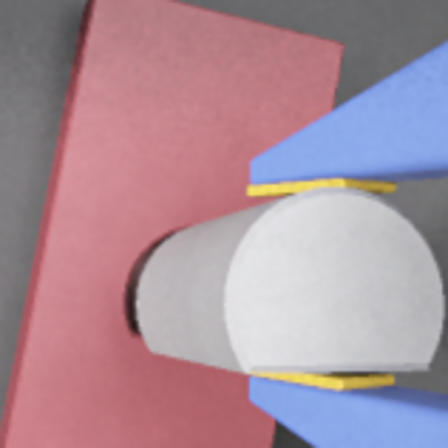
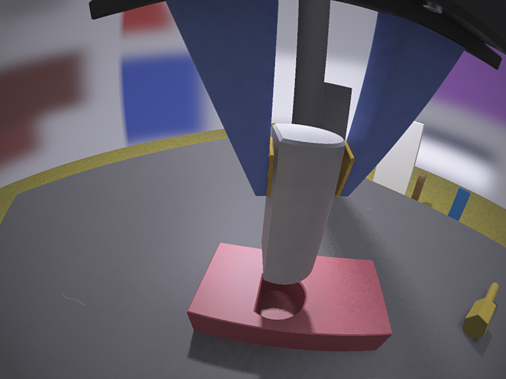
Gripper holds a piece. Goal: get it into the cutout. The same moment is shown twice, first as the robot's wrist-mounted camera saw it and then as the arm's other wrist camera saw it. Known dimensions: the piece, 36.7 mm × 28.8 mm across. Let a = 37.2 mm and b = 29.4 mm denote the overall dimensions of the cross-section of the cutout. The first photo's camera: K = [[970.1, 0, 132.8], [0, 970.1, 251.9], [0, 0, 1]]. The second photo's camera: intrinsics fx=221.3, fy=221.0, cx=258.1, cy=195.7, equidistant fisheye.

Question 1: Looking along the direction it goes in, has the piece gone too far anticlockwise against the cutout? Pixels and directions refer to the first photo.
Yes
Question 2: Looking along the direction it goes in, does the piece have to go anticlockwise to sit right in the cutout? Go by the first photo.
No
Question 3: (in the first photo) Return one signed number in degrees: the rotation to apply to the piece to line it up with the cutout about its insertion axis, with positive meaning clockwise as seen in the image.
10.9
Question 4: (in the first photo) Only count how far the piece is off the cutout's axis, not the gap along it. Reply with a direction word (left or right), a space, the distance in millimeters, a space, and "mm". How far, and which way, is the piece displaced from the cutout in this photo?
left 3 mm
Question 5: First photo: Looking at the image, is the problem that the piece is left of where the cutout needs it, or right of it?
It's left of it.
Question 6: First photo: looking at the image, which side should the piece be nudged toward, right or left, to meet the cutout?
right
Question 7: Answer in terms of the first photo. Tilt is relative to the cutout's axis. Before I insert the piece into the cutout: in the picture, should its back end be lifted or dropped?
Dropped
